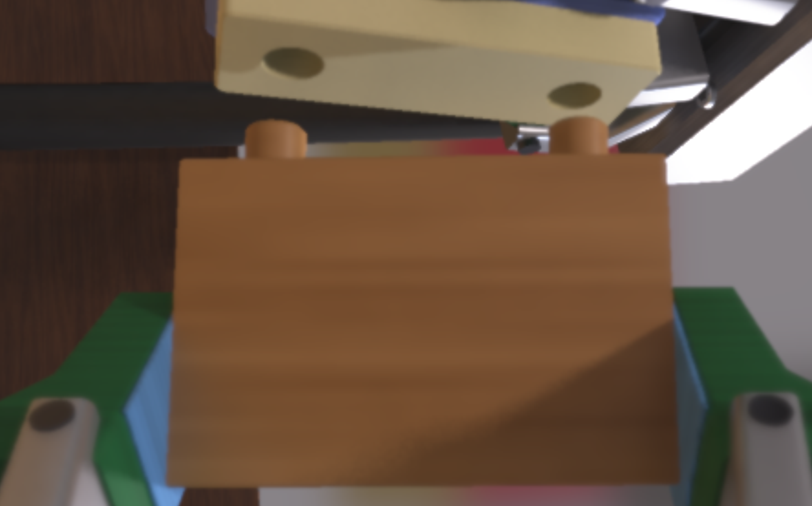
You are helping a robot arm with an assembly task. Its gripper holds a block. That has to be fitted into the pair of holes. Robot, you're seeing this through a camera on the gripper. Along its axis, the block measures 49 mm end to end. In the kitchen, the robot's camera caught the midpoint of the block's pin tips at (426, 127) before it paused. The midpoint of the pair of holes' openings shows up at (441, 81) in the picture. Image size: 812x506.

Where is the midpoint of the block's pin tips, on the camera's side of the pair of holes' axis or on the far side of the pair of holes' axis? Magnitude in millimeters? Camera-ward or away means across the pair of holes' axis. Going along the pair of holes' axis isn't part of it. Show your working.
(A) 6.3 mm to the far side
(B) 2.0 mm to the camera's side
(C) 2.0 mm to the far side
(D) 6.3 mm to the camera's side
Leading end at (426, 127), pair of holes at (441, 81)
Gap along the axis ≈ 8.2 mm
Pushed straight in, it lands at (424, 74)
Its miss has a component of 7.1 px towards the camera
Scale that way ≈ 3.61 px/mm
Offset = 7.1 / 3.61 = 2.0 mm
Final answer: B
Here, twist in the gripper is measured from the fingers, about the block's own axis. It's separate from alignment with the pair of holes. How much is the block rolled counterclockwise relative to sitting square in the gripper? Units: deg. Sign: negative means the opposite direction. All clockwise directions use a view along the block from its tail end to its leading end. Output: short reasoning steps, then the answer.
Across its leading end, its midline runs from (248, 129) to (606, 124)
Square in the fingers, that would run from (248, 129) to (606, 124)
So it's rolled about 0°
Final answer: 0
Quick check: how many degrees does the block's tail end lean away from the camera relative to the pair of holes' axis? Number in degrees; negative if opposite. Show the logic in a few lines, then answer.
If it were straight, the block would be seen about 63° from end-on
It's seen about 70° from end-on
Its tail end leans 70 - 63 = 7° away from the camera, so its leading end points towards the camera
Final answer: 7
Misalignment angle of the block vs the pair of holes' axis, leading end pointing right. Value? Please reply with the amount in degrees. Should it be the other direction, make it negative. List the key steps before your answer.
Leading end at (426, 127)
30 mm back along its center line: (426, 340)
If it were straight, that would be at (436, 336)
The difference has a component of 10.7 px left
At about 7.56 px/mm, that's 10.7 / 7.56 = 1.4 mm
Its tail end leans asin(1.4 / 30) = 3° that way, so its leading end points right
Final answer: 3
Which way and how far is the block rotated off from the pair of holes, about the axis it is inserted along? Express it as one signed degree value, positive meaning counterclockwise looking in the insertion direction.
+19°
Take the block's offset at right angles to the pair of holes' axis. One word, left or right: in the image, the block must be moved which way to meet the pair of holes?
right
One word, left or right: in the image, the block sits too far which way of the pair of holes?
left
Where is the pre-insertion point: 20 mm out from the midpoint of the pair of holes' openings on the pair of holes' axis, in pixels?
(448, 210)
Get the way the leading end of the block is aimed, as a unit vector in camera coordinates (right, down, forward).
[-0.01, -0.99, 0.15]
